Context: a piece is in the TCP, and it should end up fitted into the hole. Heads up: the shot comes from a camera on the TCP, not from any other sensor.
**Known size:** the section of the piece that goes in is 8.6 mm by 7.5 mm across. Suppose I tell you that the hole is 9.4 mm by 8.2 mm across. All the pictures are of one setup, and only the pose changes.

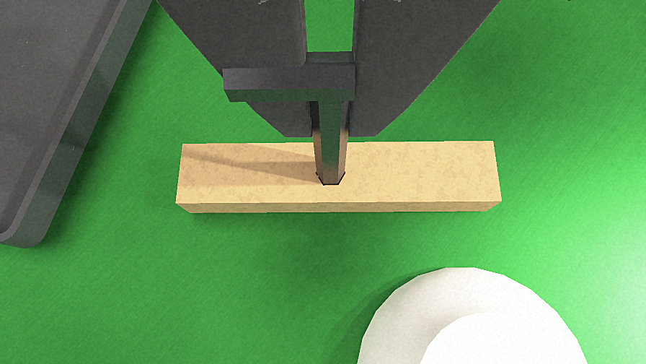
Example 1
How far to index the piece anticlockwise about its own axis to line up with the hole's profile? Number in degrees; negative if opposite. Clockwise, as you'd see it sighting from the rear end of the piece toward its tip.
0
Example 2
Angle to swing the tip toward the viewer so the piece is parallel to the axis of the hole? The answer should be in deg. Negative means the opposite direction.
0
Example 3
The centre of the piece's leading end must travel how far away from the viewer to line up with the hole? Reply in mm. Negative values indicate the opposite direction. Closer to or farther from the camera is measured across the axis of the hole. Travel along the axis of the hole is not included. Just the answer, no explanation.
0
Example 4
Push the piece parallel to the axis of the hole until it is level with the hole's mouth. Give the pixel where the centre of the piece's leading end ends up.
(330, 172)
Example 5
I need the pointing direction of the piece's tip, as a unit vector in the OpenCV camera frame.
[0.02, 0.31, 0.95]

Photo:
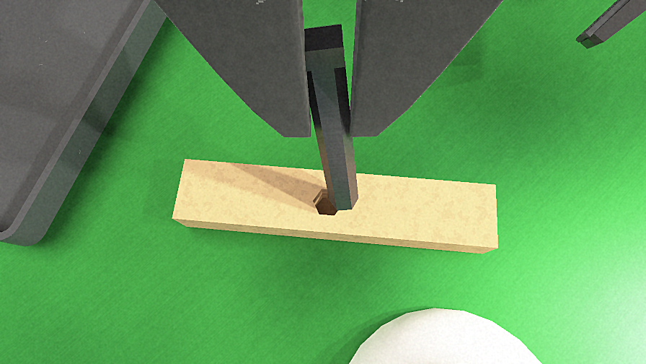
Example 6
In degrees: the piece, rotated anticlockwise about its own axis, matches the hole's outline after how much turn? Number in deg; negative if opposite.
-8
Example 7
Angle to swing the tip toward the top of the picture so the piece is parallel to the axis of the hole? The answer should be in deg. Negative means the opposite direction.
18
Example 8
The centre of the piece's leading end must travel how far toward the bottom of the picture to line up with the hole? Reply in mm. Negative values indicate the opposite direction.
-1
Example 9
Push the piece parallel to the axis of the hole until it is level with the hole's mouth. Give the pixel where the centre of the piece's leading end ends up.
(343, 204)
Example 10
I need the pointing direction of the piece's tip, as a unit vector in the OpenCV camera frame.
[0.13, 0.59, 0.80]

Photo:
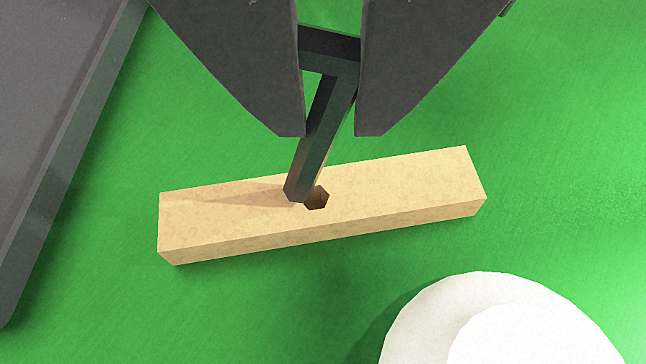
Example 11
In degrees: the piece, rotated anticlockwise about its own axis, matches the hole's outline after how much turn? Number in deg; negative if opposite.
10
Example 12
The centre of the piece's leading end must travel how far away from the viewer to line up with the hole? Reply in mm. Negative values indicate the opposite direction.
-1
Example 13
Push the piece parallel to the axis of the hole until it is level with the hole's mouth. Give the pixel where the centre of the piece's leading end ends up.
(297, 196)
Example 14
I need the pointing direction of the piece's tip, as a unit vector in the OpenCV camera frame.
[-0.25, 0.51, 0.82]
